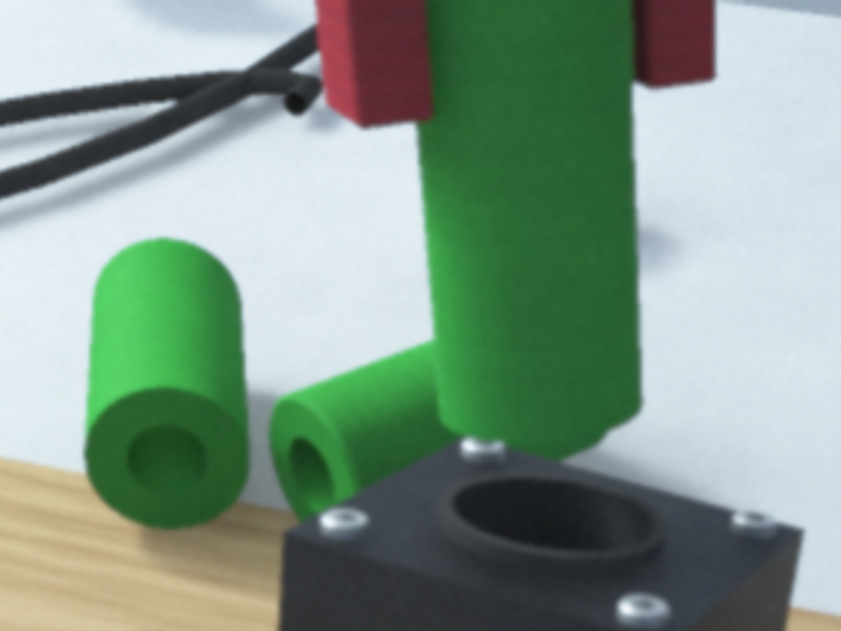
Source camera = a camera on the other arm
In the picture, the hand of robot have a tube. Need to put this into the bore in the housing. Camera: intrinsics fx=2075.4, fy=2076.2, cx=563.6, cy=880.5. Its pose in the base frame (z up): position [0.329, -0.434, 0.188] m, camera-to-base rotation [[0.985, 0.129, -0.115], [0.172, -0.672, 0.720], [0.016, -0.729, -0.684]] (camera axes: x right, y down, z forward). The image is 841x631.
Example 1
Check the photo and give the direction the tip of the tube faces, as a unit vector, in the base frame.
[0.10, -0.17, -0.98]
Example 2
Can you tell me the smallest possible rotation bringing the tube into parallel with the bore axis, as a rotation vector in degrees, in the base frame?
[-4, 9, -2]
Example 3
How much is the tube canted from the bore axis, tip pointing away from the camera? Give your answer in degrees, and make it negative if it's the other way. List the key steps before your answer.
If it were straight, the tube would be seen about 73° from end-on
It's seen about 70° from end-on
Its back end leans 73 - 70 = 3° nearer to the camera, so its tip points further from the camera
Final answer: 3
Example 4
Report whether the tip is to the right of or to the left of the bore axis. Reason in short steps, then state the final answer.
Tip at x=541, y=407, bore at x=553, y=513
Gap along the axis ≈ 12.4 mm
Pushed straight in, it lands at x=530, y=500
Its miss has a component of 24.6 px to the left
Scale that way ≈ 7.78 px/mm
Offset = 24.6 / 7.78 = 3.2 mm
Final answer: left
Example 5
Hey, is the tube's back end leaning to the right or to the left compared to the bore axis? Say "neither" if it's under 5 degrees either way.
left
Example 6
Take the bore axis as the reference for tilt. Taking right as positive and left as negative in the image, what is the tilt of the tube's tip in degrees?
10°
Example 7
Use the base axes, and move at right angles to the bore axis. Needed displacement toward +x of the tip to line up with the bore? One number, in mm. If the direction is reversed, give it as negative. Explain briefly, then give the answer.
Move to the right ≈ 3.2 mm, along [0.99, 0.11, -0.10]
Move further from the camera ≈ -3.6 mm, along [-0.13, 0.96, -0.23]
x: 3.2 × 0.99 + -3.6 × -0.13 = 3.6 mm
Final answer: 3.6
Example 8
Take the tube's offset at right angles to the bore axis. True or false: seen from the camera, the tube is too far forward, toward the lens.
False
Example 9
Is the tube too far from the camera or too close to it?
Too far from the camera, by 3.6 mm.
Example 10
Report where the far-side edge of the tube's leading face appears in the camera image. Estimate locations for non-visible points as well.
x=545, y=373
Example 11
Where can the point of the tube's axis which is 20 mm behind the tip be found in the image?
x=532, y=248
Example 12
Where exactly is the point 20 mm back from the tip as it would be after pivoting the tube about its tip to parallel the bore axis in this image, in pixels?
x=561, y=247
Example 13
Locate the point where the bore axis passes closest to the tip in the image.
x=565, y=419
